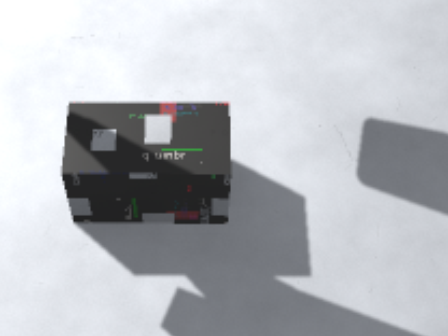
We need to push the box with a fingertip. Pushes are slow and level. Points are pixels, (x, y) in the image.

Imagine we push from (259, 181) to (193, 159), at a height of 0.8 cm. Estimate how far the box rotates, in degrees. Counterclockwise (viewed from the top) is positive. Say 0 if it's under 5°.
19
